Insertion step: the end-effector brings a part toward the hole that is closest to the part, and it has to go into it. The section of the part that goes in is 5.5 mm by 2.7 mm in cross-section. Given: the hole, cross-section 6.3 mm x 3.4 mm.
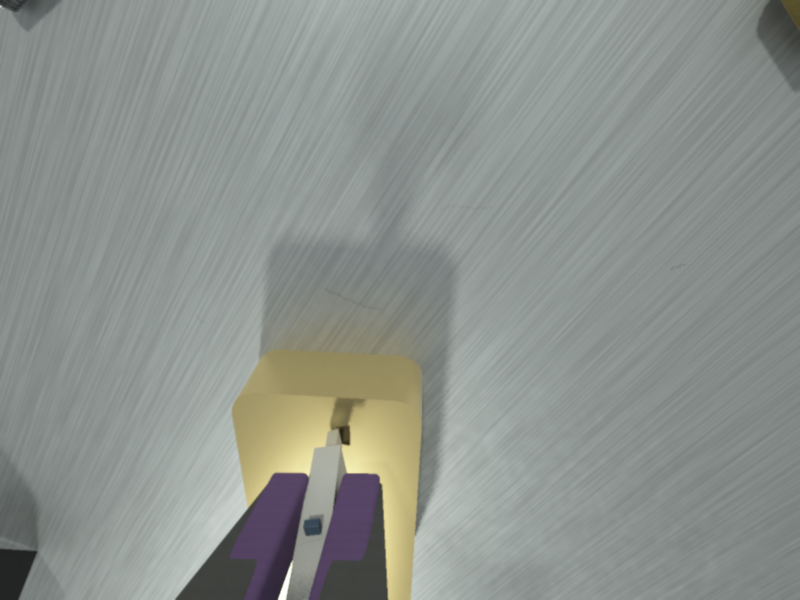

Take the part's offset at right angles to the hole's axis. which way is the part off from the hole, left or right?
left
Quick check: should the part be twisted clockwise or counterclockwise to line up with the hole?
clockwise
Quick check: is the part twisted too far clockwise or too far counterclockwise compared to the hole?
counterclockwise
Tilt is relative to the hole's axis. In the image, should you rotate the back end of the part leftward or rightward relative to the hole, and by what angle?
Leftward, 5°
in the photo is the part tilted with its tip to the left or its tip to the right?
left
